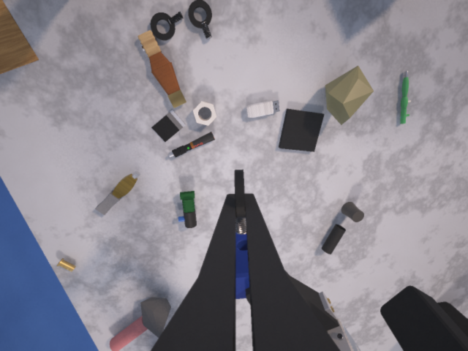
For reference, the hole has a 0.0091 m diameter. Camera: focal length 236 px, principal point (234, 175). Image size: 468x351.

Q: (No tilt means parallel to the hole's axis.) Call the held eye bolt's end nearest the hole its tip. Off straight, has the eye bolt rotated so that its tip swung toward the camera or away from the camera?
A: Away from the camera
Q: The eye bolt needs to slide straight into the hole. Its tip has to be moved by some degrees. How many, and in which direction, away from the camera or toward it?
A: 3 degrees, toward the camera.
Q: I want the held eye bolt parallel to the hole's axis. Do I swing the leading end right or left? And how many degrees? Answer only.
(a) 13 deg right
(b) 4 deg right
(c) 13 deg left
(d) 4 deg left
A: b
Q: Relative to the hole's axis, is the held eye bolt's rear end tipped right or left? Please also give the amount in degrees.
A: Right, 4 deg
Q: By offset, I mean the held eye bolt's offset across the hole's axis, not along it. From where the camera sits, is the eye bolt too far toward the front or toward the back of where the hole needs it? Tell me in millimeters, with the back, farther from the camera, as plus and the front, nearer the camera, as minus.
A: +2.1 mm
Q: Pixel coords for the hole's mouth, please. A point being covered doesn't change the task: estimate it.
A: (244, 244)
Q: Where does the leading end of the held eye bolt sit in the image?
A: (241, 230)
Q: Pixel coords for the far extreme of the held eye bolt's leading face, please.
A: (241, 226)
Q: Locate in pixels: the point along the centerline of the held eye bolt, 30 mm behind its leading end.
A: (239, 184)
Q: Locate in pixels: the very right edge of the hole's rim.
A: (252, 243)
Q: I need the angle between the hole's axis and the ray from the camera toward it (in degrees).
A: 51 deg
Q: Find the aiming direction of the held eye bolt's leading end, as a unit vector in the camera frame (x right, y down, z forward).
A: [0.05, 0.90, 0.42]
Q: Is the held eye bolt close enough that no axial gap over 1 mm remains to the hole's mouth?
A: No
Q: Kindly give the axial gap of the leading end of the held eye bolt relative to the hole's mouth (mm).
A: 8.5 mm
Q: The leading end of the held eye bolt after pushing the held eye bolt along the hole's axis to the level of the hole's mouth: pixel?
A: (243, 242)
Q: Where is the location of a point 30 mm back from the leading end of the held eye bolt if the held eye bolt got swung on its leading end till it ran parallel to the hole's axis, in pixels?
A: (235, 183)
